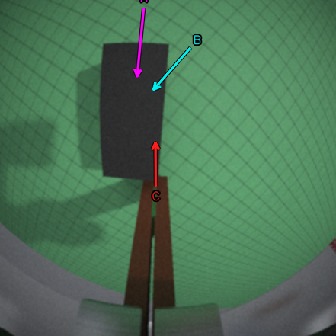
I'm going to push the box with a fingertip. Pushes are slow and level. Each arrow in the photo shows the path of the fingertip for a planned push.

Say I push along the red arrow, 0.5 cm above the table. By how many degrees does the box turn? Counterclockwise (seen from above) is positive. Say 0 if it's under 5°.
7
